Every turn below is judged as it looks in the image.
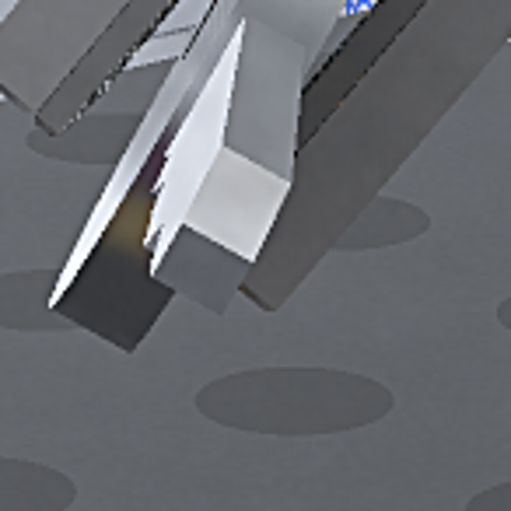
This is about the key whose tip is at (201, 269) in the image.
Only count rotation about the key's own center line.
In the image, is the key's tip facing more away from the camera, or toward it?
Toward

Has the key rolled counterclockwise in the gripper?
Yes

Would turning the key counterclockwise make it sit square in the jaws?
No
